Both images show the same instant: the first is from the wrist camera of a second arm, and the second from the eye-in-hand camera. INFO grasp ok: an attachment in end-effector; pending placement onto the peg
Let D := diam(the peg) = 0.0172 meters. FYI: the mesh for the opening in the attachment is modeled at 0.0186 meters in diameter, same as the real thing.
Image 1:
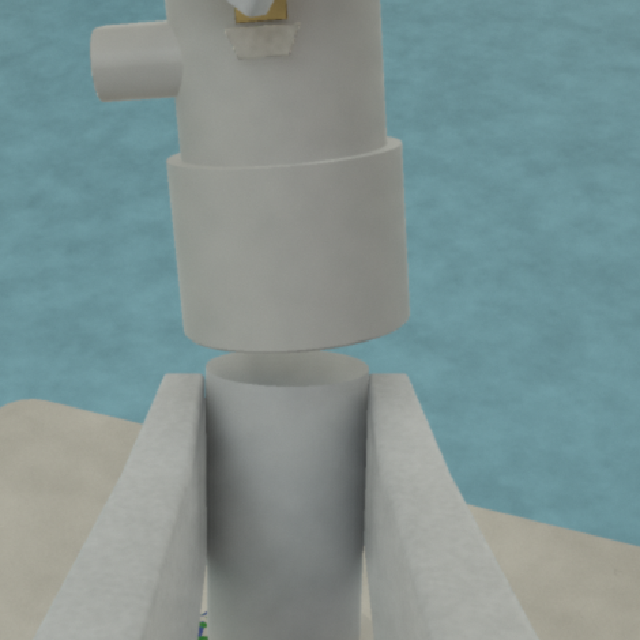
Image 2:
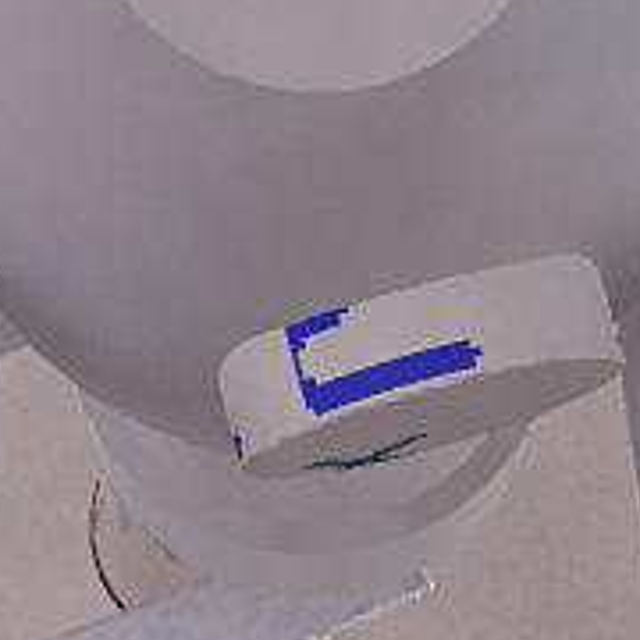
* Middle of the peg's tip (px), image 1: (287, 366)
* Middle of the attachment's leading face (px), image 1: (296, 323)
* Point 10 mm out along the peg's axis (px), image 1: (288, 271)
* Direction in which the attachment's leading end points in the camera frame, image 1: [0.08, 0.93, 0.35]
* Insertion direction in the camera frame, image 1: [-0.01, 0.95, 0.32]
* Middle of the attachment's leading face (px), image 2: (311, 374)
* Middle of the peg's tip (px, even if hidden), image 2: (342, 352)
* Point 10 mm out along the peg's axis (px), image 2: (358, 329)
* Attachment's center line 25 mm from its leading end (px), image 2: (312, 275)
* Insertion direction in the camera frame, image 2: [-0.10, 0.15, 0.98]
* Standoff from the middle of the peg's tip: 5 mm
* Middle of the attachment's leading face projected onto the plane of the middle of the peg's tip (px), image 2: (304, 384)
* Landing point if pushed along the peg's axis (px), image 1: (296, 372)

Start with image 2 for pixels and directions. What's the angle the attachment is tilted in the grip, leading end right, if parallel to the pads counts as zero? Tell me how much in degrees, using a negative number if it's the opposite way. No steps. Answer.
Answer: 0

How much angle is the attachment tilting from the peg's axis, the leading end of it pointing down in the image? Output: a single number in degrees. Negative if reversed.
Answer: 4

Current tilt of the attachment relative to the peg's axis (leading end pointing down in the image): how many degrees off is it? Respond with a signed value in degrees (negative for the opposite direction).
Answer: 4

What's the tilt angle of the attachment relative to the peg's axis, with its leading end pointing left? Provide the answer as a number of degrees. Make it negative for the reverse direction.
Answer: -4

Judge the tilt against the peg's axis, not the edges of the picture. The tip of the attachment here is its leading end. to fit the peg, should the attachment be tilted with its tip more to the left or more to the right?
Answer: left

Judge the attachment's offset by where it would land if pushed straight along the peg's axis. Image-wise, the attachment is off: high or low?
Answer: Low

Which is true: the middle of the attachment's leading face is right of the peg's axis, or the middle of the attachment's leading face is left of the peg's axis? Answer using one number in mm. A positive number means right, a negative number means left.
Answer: -2
